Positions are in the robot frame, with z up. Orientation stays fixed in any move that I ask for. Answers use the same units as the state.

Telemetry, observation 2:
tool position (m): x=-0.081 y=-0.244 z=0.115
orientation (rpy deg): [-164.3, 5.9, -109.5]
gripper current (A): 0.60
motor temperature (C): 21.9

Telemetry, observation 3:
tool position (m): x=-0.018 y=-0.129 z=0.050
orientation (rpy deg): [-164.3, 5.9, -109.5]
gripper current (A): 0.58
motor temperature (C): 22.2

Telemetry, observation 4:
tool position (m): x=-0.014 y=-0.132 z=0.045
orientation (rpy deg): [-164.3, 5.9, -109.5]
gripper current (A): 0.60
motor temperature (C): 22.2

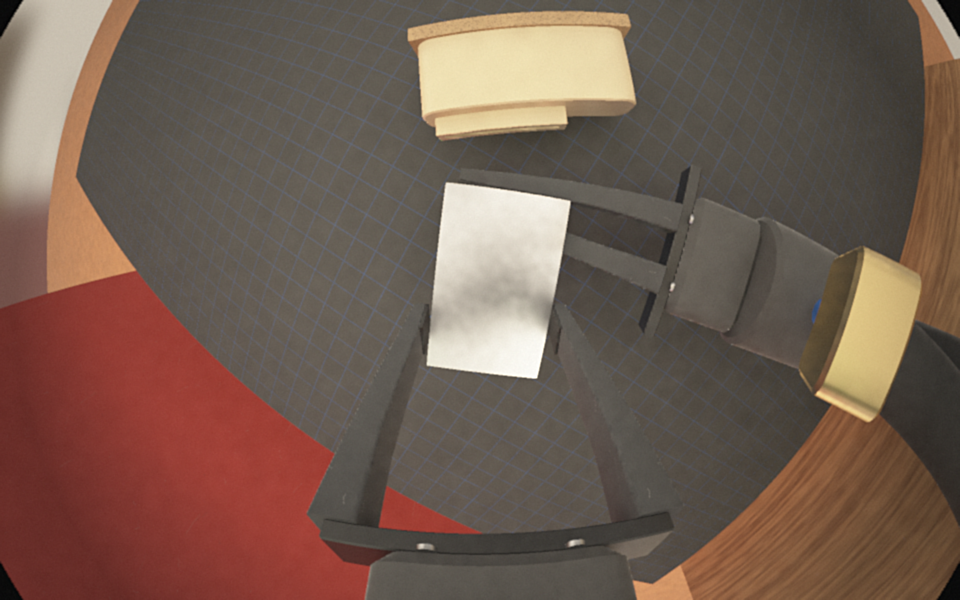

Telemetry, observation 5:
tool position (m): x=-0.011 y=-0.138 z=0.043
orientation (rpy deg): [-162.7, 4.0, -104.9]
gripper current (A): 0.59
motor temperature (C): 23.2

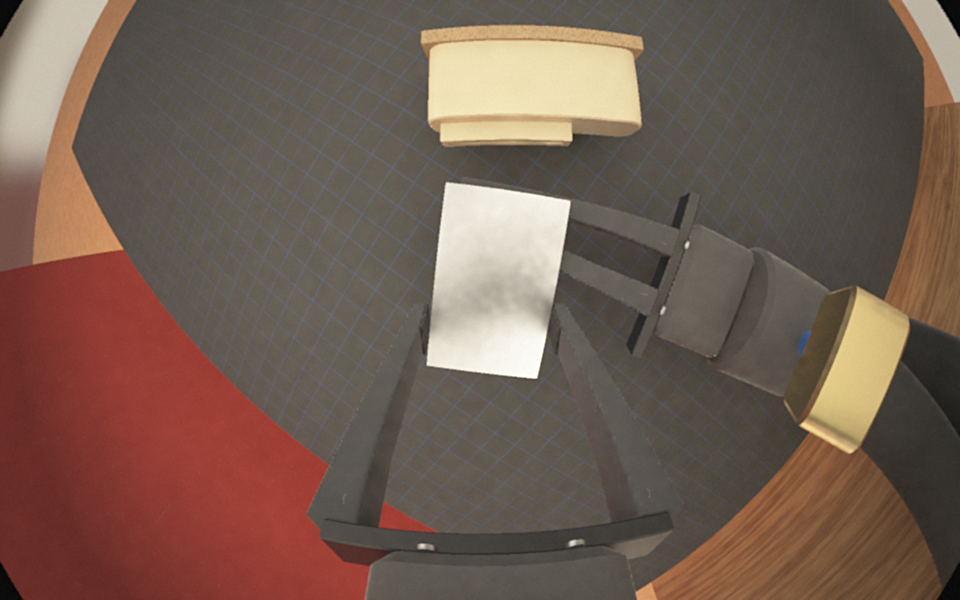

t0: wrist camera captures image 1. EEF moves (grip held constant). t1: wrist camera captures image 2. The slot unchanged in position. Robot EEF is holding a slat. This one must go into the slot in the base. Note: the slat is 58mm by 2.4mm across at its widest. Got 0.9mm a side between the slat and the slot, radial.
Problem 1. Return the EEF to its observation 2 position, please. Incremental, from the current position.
x=-0.070 y=-0.106 z=0.072
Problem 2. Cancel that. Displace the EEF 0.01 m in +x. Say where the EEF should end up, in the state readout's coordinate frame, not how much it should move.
x=-0.001 y=-0.138 z=0.043
